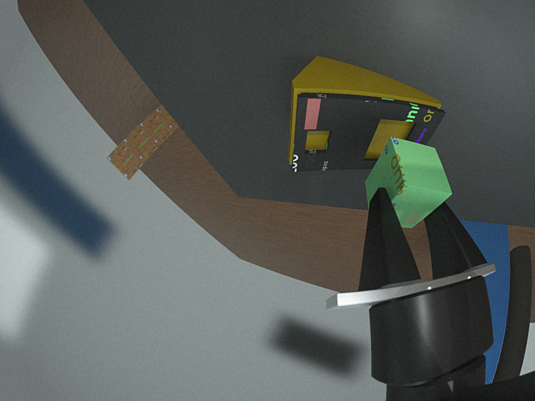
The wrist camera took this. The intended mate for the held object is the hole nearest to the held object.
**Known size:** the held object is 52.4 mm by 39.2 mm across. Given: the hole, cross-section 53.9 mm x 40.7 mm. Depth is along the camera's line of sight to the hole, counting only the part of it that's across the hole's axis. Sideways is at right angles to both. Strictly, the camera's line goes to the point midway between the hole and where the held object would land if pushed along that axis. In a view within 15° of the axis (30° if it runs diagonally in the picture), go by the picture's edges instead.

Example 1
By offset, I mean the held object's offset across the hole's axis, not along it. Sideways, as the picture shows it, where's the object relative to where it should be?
Too far left
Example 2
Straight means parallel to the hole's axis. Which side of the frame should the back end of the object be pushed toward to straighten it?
Right
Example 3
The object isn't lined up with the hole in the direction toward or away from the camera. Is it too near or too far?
Too near
